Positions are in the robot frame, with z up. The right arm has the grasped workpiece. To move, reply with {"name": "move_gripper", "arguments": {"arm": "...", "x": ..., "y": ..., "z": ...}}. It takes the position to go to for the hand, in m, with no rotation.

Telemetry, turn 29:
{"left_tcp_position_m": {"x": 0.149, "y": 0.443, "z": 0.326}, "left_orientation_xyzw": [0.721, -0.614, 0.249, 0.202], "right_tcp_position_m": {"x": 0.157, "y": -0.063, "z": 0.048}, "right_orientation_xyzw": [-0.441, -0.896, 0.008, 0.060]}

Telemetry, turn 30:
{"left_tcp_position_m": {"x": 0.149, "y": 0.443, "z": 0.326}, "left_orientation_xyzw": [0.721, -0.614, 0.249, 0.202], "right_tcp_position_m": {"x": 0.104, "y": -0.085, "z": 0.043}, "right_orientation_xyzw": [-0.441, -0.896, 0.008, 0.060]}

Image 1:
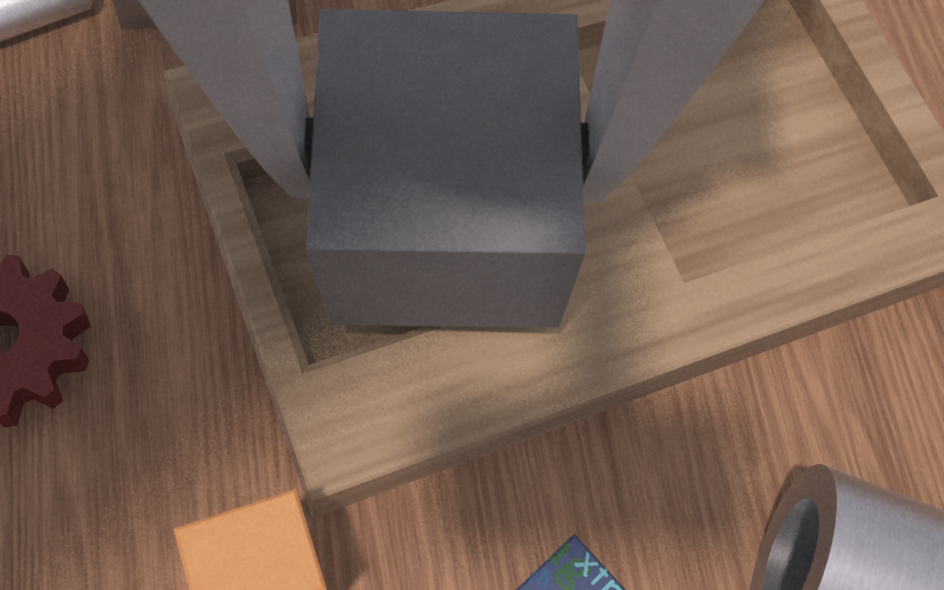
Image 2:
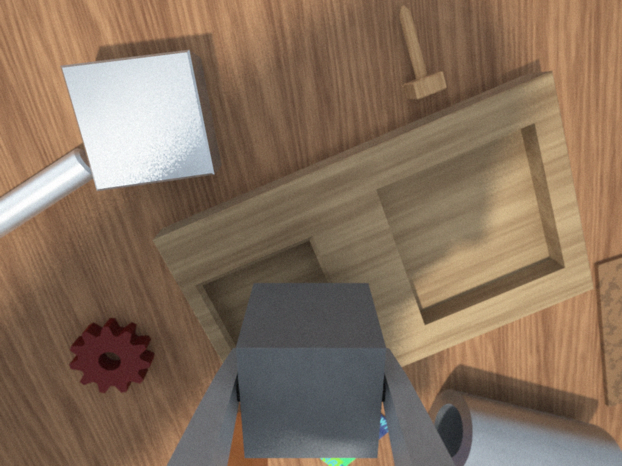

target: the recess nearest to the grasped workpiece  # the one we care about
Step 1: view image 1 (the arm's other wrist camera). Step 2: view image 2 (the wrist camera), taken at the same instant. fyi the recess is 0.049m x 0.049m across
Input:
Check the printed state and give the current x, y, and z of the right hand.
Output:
{"x": 0.104, "y": -0.085, "z": 0.043}

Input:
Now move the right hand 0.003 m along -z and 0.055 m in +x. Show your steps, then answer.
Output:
Now at {"x": 0.104, "y": -0.085, "z": 0.043}
Move by {"x": 0.055, "y": 0.000, "z": -0.003}
x: 0.104 + 0.055 = 0.159
y: -0.085 + 0.000 = -0.085
z: 0.043 - 0.003 = 0.040
Answer: {"name": "move_gripper", "arguments": {"arm": "right", "x": 0.159, "y": -0.085, "z": 0.040}}
